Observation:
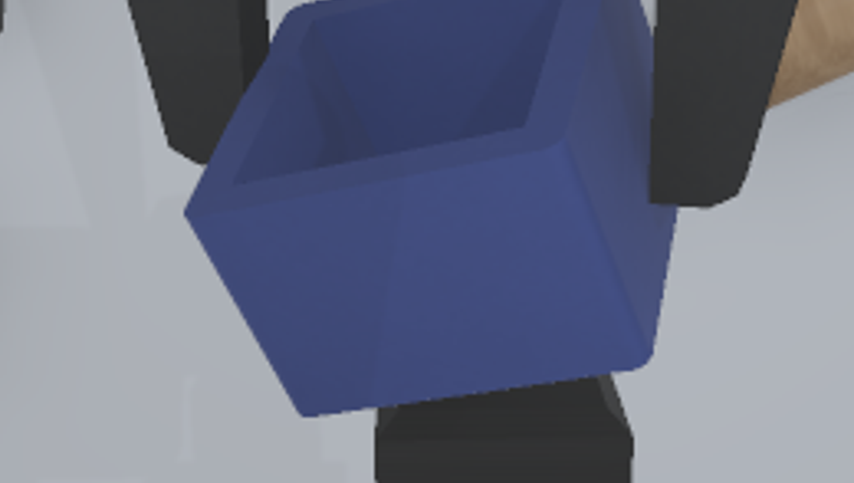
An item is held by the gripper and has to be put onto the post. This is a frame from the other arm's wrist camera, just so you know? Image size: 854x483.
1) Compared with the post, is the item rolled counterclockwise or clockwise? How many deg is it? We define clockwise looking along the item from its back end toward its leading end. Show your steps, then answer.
Across its leading end, its midline runs from (340, 301) to (673, 245)
Matched to the post, that would run from (334, 335) to (671, 212)
So it's rolled about 18° clockwise
So: clockwise, 18 deg
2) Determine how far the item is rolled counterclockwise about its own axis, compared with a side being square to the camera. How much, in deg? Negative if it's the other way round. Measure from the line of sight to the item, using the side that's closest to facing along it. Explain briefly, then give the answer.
Across its leading end, its midline runs from (340, 301) to (673, 245)
Square to the camera, that would run from (337, 348) to (665, 200)
So it's rolled about 25° clockwise
So: -25
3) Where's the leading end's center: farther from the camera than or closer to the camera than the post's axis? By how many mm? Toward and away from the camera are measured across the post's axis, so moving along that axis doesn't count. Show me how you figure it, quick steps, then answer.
Leading end at (501, 274), post at (498, 375)
Gap along the axis ≈ 9.7 mm
Pushed straight on, it lands at (501, 387)
Its miss has a component of 11.9 px closer to the camera
Scale that way ≈ 3.75 px/mm
Offset = 11.9 / 3.75 = 3.2 mm
So: closer, 3.2 mm
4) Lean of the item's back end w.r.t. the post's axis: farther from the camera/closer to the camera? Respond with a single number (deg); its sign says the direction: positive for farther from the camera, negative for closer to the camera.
-21
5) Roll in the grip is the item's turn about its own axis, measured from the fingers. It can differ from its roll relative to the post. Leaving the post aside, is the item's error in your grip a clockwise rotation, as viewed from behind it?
No
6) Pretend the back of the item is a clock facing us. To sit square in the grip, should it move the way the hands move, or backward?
It should move the way the hands move, 4°.
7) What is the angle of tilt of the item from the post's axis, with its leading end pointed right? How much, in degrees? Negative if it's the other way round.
20
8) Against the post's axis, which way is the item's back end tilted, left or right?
left
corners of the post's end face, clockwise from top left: (400, 347), (586, 344), (606, 405), (399, 409)
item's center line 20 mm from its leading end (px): (410, 71)
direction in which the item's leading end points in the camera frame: [0.33, 0.73, 0.59]
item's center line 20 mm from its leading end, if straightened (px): (501, 27)
